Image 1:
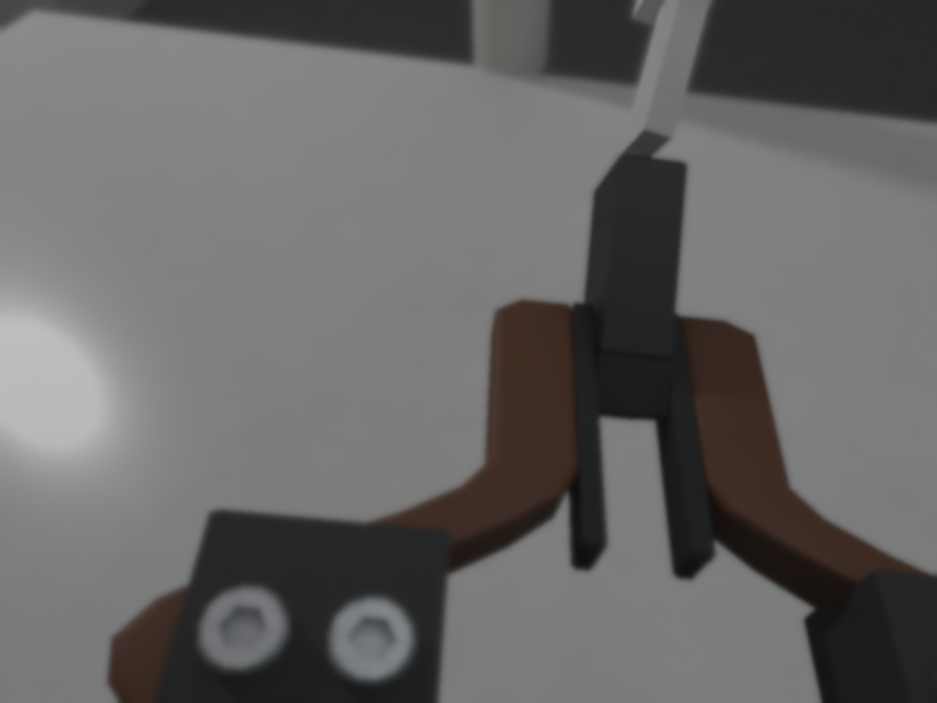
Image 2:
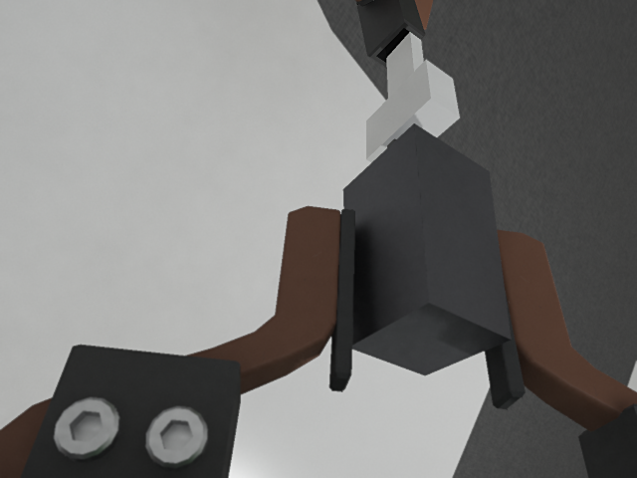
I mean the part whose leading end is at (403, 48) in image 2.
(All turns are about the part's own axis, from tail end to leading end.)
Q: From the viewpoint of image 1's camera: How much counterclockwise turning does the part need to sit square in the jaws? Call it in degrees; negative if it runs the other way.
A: -27
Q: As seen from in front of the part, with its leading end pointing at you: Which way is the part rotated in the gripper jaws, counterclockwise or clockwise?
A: Counterclockwise
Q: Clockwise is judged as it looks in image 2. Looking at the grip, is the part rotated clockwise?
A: Yes
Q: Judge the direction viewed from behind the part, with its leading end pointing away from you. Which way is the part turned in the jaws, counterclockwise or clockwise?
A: Clockwise
